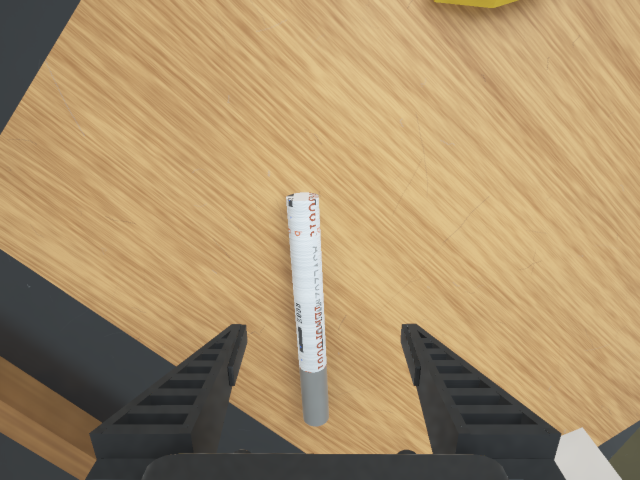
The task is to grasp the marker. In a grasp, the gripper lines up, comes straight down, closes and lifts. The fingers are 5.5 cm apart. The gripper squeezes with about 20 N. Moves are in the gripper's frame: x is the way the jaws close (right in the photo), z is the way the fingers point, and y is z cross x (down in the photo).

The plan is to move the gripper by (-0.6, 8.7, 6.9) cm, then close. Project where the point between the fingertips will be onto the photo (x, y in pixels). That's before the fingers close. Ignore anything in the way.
(314, 388)

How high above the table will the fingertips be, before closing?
0.8 cm

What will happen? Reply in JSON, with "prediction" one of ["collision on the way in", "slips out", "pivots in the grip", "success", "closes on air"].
{"prediction": "success"}

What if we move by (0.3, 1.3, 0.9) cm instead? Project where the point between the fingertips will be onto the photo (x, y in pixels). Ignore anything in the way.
(330, 345)

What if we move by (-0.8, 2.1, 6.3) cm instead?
(307, 296)

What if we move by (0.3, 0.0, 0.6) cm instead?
(332, 323)

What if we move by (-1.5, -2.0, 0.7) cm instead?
(281, 273)

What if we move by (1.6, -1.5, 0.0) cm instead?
(370, 296)

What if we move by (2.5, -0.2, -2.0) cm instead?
(403, 364)

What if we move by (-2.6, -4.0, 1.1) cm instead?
(249, 217)
